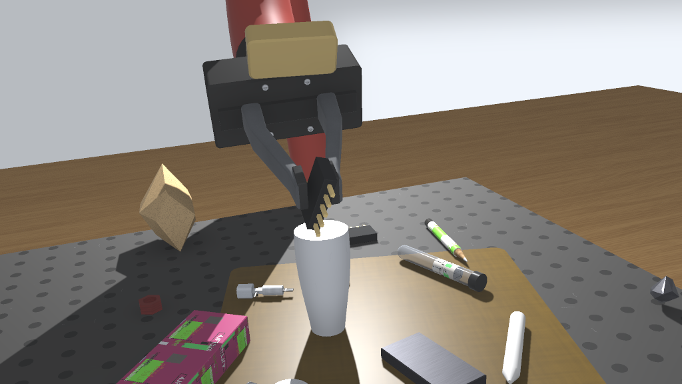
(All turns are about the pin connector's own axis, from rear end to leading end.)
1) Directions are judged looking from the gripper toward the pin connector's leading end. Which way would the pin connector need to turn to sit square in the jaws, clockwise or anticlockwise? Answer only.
clockwise
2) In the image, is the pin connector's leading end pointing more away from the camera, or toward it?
toward
